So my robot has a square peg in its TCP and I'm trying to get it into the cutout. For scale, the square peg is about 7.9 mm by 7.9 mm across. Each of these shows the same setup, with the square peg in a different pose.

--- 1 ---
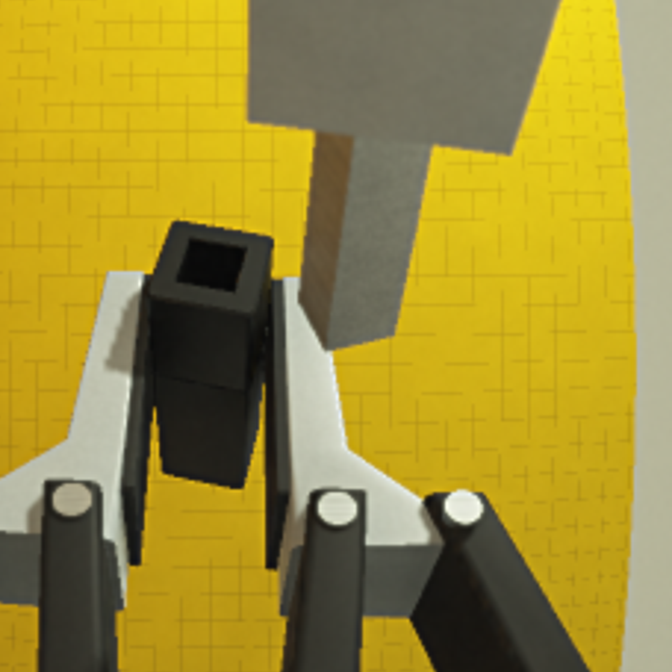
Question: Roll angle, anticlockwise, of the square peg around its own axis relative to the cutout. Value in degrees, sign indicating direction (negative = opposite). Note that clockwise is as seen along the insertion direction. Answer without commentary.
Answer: 30.2
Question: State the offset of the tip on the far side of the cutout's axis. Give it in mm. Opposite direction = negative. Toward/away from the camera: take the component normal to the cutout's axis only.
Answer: -22.7
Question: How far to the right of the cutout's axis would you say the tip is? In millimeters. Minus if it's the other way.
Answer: 16.5
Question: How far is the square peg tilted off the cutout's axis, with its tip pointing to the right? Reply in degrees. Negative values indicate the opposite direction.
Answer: -0.2
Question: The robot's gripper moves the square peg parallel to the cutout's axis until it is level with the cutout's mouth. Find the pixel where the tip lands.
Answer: (328, 412)
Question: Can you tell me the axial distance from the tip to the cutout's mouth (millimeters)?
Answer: 18.5

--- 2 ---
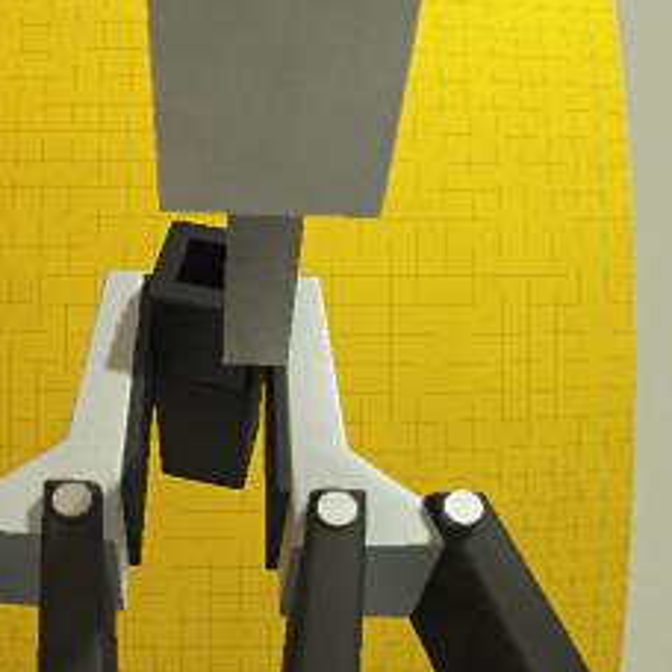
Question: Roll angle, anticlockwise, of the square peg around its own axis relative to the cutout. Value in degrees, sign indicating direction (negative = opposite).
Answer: 11.3
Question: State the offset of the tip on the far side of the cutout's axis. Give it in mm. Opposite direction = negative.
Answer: -14.4
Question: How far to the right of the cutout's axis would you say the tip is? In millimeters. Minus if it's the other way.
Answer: 6.1
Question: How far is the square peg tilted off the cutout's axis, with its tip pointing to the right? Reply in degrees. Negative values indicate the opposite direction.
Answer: -0.4
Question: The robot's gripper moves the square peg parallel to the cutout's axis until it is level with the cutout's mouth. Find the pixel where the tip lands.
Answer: (254, 349)
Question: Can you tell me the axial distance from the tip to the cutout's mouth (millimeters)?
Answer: 2.1

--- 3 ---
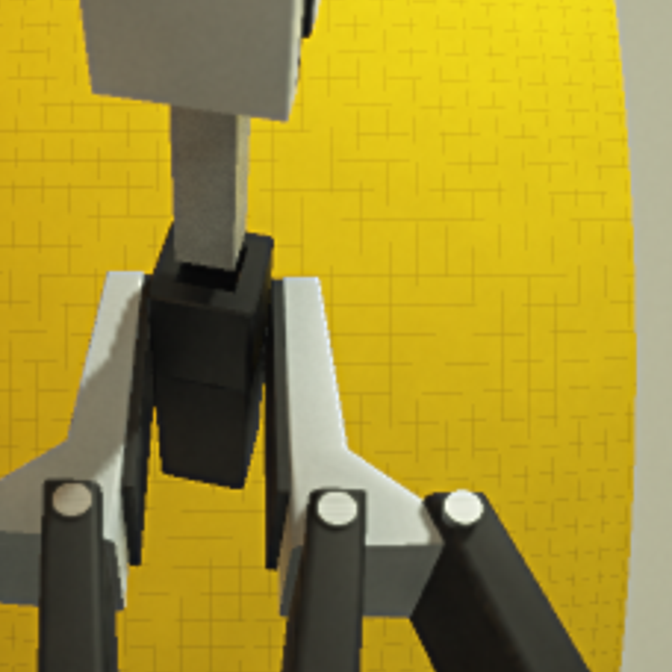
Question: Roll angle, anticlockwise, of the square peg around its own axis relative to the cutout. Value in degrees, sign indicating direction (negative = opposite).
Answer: 0.0
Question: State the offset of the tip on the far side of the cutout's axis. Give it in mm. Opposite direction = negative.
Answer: 0.0
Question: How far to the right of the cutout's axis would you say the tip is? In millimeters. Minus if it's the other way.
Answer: 0.0
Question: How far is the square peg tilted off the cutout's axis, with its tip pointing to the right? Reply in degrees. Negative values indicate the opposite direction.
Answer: 0.0
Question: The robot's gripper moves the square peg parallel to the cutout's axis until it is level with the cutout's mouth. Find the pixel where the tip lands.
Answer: (211, 264)
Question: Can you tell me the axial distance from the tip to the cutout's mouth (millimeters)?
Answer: 4.1

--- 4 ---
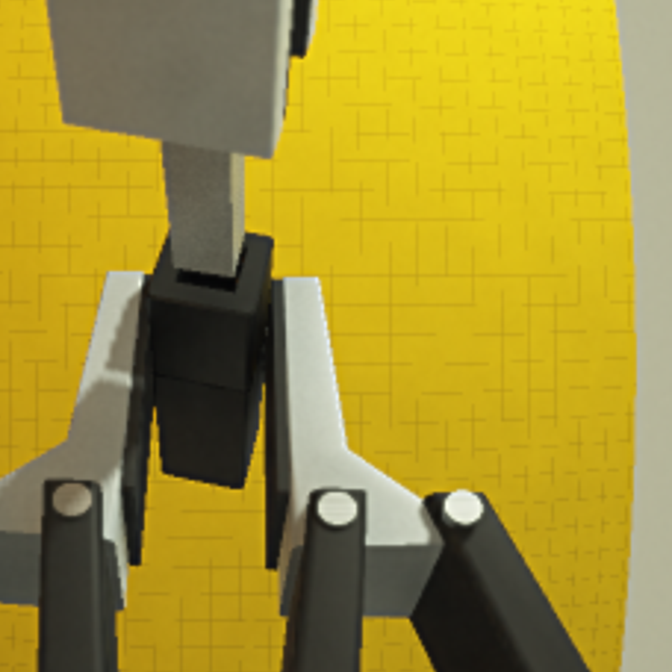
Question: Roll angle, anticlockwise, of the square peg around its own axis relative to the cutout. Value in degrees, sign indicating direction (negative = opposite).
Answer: 1.1
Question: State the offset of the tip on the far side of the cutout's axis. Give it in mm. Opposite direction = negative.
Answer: -2.2
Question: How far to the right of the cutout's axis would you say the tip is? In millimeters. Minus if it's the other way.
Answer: -0.2
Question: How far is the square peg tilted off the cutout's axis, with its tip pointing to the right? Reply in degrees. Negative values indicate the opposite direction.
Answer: 1.8
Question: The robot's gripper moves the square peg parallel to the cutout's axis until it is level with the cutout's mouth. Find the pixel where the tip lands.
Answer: (209, 276)
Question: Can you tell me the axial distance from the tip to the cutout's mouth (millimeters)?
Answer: 5.7

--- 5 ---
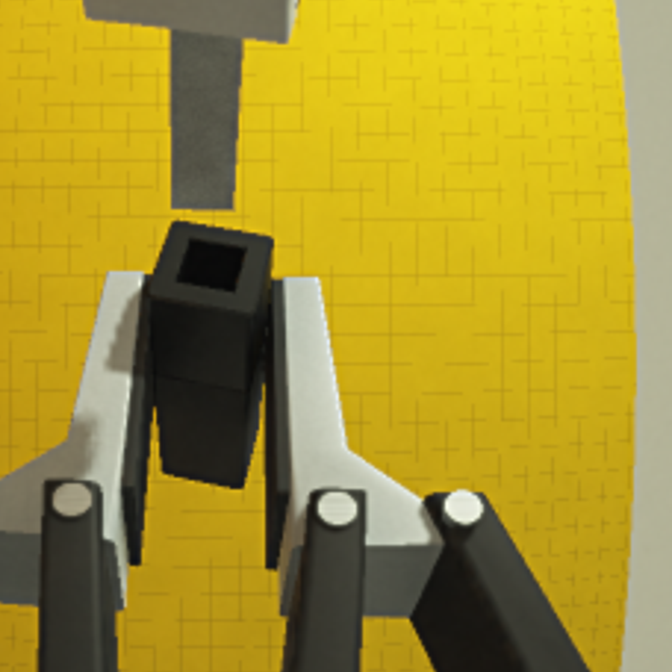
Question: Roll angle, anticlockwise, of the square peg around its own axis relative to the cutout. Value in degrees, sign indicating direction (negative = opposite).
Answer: 12.0
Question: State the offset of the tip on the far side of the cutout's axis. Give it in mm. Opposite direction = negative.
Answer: 1.5
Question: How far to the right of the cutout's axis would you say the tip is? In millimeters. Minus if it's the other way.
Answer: -1.0
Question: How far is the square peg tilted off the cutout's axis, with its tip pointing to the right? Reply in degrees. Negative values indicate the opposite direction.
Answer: -1.4
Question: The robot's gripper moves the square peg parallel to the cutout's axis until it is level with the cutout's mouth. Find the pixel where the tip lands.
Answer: (203, 256)
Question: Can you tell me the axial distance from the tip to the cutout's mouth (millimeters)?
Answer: 12.8

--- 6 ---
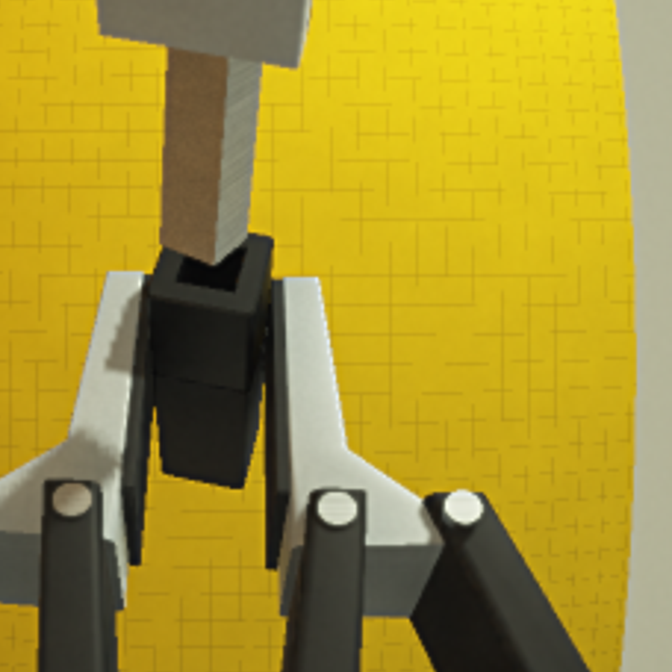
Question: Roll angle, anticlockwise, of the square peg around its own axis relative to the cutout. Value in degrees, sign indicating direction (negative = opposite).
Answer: -18.7
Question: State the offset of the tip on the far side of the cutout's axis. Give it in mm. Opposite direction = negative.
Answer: -5.9
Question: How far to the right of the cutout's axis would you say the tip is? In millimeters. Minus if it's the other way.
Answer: -1.0
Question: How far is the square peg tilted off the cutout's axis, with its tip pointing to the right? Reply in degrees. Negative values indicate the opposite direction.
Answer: -3.4
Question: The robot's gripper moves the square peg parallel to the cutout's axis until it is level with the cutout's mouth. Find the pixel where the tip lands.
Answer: (204, 297)
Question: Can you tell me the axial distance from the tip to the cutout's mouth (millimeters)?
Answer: 11.0

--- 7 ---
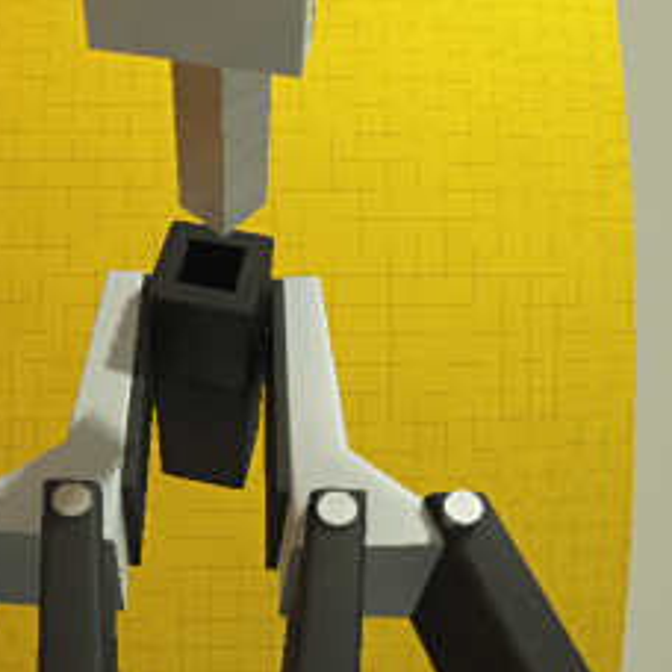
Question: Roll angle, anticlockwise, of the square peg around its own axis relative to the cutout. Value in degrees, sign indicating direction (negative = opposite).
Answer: -30.7
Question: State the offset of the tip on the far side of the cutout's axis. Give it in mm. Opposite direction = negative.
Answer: -0.3
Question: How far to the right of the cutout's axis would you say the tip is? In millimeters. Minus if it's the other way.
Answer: 1.5
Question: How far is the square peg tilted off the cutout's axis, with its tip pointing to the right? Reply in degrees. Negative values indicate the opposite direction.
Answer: 0.8
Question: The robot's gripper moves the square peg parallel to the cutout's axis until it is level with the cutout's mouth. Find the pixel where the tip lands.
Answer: (222, 265)
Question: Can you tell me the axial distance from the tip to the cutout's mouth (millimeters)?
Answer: 11.9

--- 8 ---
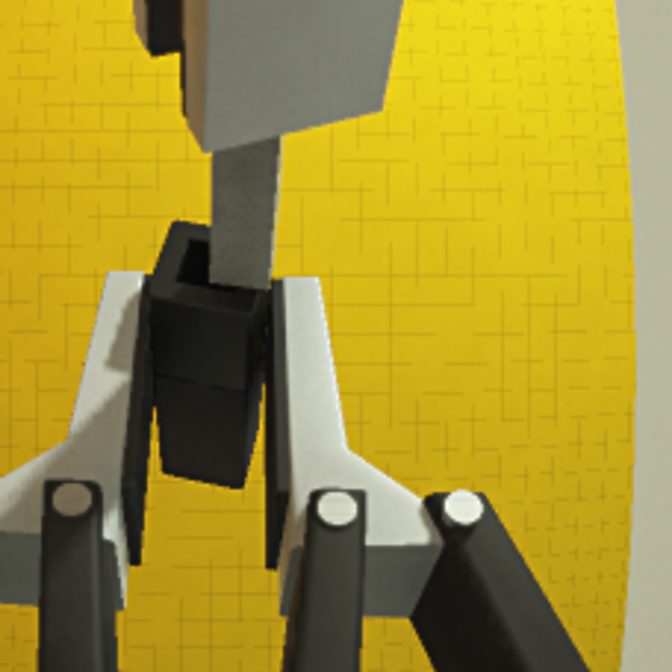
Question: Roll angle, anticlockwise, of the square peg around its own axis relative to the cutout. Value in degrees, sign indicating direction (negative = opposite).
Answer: 3.9
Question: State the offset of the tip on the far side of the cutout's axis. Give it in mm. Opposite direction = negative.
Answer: -0.9
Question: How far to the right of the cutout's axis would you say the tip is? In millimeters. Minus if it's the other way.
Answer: 4.4
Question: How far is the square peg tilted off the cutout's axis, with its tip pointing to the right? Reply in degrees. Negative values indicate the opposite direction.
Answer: -0.5
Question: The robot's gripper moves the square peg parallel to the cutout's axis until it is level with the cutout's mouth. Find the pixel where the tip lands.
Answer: (243, 269)
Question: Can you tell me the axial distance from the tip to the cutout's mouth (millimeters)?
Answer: 0.9
